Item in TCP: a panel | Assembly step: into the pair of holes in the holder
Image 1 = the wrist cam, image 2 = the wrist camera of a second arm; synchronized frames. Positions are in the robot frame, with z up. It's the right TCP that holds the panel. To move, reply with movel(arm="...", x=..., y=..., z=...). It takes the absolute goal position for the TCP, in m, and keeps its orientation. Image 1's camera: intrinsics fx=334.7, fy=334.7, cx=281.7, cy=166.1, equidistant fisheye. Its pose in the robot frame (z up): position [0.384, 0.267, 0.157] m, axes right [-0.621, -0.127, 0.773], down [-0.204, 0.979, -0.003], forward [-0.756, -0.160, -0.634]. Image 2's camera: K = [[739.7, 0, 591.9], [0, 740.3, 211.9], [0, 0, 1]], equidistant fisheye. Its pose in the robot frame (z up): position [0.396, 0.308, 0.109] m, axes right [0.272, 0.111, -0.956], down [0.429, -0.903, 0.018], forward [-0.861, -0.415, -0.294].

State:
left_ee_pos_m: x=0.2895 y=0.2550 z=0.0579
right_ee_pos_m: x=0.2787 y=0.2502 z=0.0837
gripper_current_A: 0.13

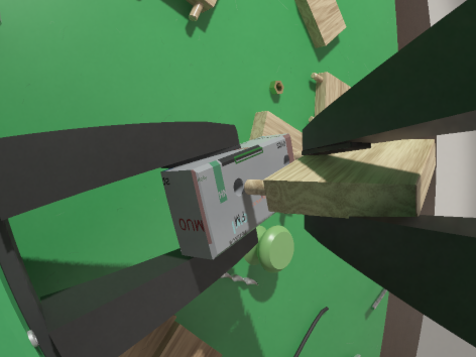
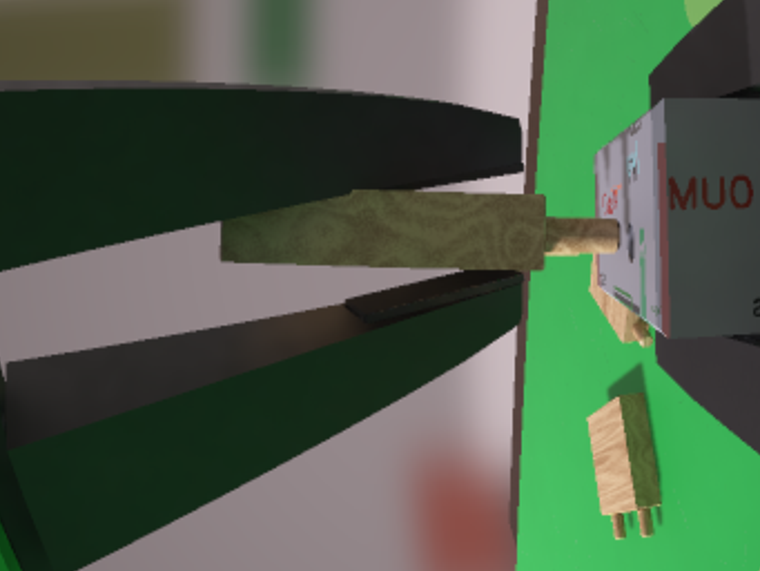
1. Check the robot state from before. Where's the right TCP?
x=0.2787 y=0.2502 z=0.0837
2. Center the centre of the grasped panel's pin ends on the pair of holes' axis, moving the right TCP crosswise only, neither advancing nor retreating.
movel(arm="right", x=0.2815, y=0.2516, z=0.0843)
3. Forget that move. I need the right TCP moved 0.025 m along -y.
movel(arm="right", x=0.2787, y=0.2252, z=0.0837)
